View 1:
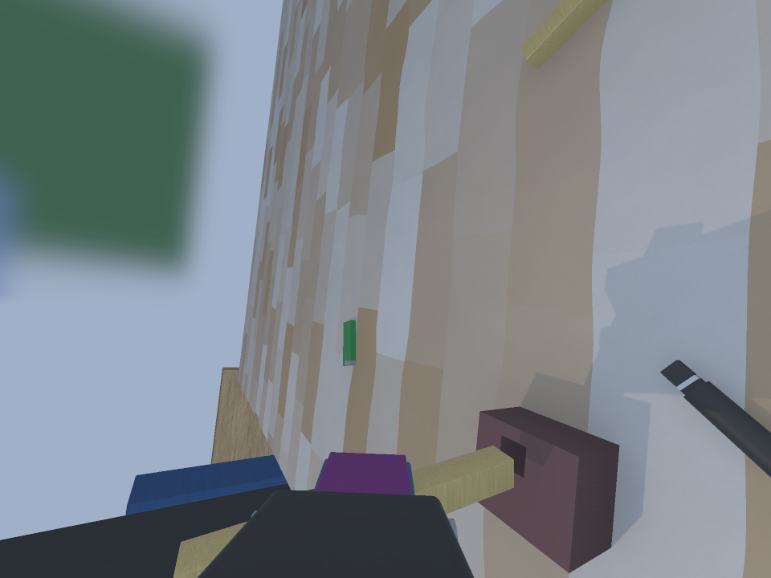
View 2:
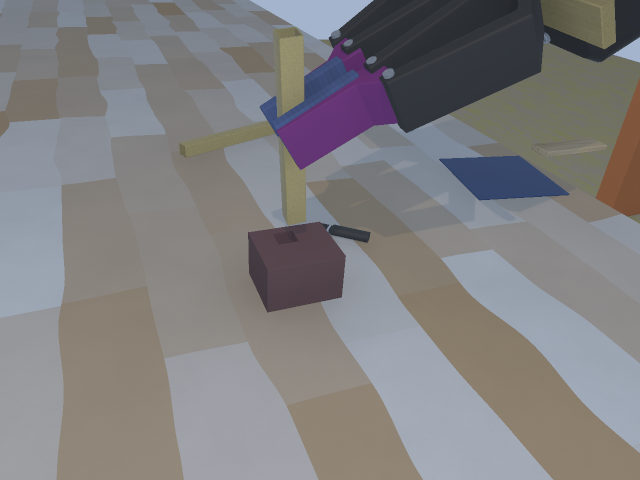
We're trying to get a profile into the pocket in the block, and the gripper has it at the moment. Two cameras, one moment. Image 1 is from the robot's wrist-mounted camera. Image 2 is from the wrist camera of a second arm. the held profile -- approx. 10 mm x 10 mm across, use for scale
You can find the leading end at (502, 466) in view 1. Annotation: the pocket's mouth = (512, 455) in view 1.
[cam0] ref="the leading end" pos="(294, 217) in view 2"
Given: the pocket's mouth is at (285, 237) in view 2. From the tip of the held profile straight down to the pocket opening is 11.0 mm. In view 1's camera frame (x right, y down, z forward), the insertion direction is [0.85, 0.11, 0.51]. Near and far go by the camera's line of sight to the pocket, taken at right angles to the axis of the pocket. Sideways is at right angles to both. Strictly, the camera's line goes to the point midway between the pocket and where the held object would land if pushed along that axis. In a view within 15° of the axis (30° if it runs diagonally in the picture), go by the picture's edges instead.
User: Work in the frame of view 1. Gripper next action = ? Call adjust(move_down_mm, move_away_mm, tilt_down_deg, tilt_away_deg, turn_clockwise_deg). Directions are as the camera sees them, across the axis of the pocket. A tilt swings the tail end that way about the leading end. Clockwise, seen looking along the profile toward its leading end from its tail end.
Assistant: adjust(-2.3, 3.9, -3, -10, -1)
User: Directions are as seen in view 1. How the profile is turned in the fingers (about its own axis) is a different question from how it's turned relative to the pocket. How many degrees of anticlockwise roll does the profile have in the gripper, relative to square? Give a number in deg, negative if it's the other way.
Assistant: -2
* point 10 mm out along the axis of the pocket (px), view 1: (493, 460)
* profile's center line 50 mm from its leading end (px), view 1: (366, 513)
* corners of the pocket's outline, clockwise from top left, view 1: (501, 434), (526, 447), (523, 478), (498, 463)
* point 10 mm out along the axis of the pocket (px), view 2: (285, 220)
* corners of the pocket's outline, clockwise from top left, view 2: (272, 233), (292, 230), (298, 241), (278, 244)
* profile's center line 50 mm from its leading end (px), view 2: (291, 131)
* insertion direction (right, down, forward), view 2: [-0.05, 0.85, 0.53]
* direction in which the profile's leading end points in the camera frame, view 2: [-0.01, 0.74, 0.67]
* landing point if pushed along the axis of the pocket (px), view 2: (293, 235)
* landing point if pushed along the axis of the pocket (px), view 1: (522, 460)
